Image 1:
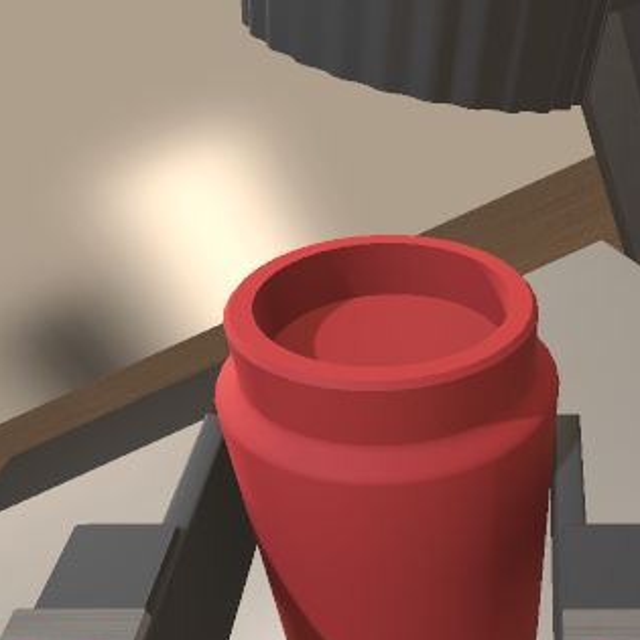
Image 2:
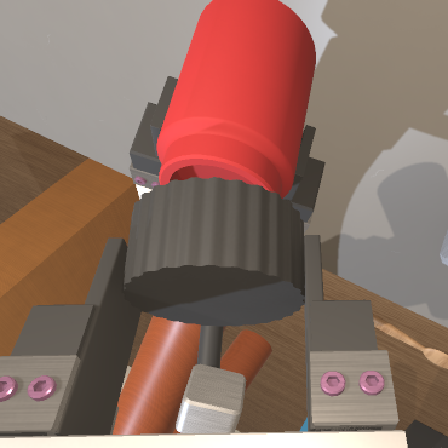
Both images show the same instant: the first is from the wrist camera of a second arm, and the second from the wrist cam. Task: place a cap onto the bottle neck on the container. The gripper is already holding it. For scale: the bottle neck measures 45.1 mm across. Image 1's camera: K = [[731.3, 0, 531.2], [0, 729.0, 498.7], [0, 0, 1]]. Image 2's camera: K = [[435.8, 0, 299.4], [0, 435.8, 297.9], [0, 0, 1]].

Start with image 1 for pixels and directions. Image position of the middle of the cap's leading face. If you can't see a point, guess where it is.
[424, 52]

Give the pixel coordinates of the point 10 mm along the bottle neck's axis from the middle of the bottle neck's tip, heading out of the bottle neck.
[378, 230]

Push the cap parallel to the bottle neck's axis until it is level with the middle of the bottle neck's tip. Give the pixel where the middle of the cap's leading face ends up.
[432, 224]

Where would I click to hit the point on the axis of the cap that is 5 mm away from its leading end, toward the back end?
[428, 12]

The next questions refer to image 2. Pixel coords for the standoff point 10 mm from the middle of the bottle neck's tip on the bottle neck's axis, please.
[212, 219]

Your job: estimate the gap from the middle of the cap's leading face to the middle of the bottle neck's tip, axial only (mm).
26 mm

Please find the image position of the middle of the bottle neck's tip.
[218, 197]

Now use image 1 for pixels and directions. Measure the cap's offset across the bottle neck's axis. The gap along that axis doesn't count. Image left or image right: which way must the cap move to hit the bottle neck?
Image left

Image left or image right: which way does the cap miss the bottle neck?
Image right

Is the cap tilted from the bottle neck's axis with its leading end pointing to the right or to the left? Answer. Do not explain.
left

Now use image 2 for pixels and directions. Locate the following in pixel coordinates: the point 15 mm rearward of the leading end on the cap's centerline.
[218, 272]

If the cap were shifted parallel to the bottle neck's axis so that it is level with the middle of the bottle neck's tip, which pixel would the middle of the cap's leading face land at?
[238, 157]

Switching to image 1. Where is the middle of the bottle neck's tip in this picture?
[384, 297]

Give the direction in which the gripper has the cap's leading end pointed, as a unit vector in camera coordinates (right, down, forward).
[-0.21, 0.72, 0.66]

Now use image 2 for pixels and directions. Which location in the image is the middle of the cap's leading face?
[220, 227]

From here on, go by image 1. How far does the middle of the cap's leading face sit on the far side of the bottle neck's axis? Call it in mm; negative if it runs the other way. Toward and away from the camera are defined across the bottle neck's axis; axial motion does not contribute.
25

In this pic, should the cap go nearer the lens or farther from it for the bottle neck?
Nearer

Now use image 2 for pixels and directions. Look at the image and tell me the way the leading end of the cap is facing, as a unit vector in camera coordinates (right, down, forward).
[-0.02, -0.94, 0.34]
